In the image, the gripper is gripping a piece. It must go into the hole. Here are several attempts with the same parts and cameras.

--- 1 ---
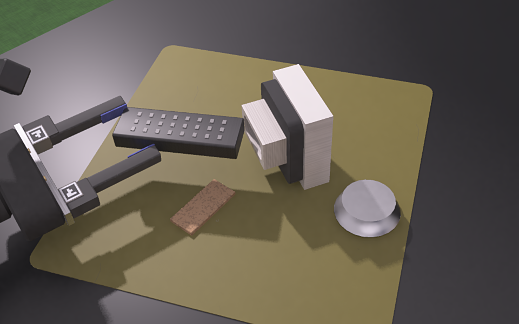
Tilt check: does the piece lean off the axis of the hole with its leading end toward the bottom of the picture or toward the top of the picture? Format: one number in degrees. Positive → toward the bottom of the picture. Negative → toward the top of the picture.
21.8
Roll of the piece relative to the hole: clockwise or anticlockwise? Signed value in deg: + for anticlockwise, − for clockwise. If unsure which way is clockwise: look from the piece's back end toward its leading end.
0.7
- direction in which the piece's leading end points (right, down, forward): [0.98, 0.10, -0.14]

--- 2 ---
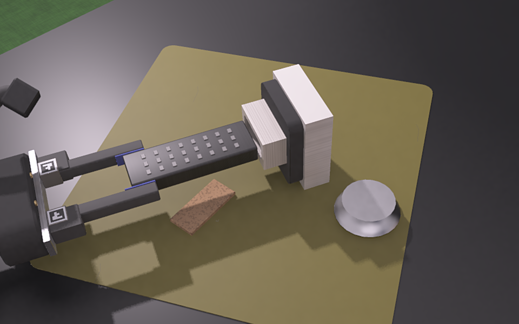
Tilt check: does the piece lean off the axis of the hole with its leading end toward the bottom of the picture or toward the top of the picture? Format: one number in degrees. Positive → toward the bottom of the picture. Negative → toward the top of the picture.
-0.3
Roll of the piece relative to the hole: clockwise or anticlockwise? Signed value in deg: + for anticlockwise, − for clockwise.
0.0
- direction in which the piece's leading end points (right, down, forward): [0.93, -0.29, 0.21]
